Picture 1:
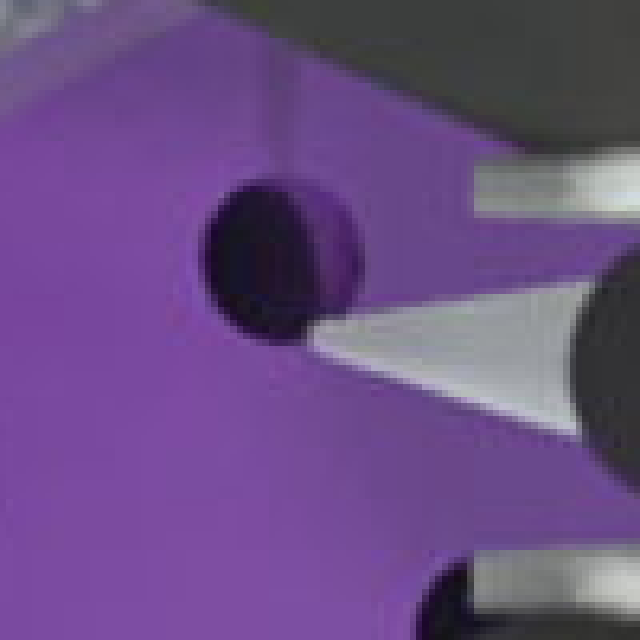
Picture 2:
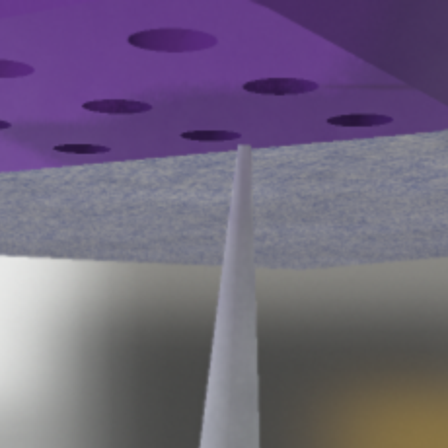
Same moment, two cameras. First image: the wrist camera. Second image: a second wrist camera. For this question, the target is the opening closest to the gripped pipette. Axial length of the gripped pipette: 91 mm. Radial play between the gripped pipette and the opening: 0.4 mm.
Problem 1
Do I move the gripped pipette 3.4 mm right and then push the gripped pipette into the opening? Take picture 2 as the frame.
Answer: No. Swing the gripped pipette's tail end 2 deg right, pivoting on its tip. Then make that move, and slide it straight in.
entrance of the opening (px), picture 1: x=283, y=260
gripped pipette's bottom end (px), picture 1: x=325, y=337
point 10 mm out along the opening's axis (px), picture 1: x=369, y=252
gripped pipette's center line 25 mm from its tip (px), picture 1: x=579, y=358
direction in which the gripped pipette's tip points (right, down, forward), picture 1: [-0.56, -0.04, 0.83]
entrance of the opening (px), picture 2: x=280, y=86
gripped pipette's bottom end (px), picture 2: x=244, y=145
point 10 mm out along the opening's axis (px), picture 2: x=278, y=194
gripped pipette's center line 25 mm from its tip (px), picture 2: x=232, y=402
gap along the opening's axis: 5.5 mm
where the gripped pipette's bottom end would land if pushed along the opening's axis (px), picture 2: x=245, y=86
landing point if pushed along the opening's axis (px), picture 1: x=279, y=338

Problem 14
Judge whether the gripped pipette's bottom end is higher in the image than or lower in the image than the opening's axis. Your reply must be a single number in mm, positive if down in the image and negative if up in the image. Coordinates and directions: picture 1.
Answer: 3.4

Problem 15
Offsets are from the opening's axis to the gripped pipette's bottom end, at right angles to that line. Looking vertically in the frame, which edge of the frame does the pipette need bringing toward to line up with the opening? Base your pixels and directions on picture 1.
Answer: The top edge
